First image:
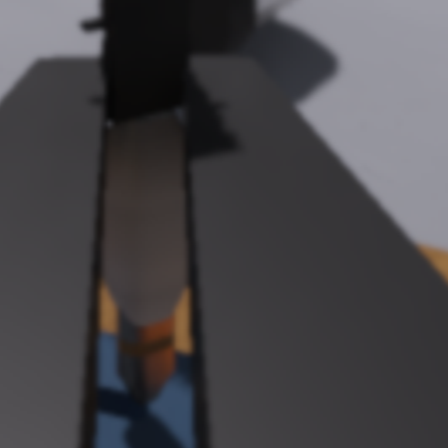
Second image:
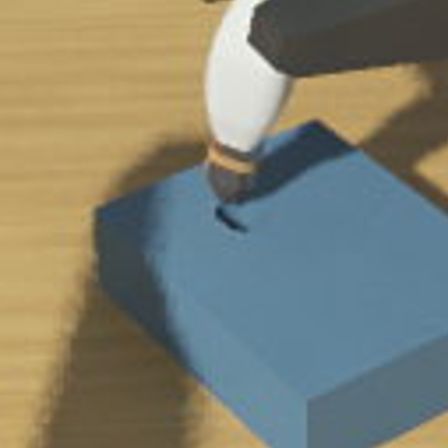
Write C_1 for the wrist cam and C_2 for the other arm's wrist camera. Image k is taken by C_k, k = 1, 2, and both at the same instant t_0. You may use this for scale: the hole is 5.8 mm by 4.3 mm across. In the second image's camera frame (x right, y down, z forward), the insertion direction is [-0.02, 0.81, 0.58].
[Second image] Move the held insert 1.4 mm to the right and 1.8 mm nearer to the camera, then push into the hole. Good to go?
No. Tilt the held insert's top 10.2° to the left and 9.8° further from the camera, pivoting on its leading end. Turn it 35.2° clockwise, as seen from its top. Then make that move, and slide it straight in.

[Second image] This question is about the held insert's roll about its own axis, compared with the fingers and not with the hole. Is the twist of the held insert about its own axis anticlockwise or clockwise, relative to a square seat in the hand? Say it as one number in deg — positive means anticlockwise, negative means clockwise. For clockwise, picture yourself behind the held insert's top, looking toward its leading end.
30.8
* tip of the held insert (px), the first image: (145, 398)
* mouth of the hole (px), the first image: (117, 403)
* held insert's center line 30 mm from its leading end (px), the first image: (145, 71)
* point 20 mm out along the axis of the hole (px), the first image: (175, 194)
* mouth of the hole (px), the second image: (241, 215)
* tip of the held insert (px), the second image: (225, 197)
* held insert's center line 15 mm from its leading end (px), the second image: (250, 85)
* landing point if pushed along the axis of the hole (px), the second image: (226, 205)
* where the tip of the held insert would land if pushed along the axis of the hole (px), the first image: (143, 408)

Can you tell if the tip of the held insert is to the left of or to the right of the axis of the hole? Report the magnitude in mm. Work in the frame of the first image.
right, 2.2 mm

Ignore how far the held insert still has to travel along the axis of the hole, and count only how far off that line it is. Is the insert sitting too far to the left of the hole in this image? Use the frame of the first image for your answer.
No
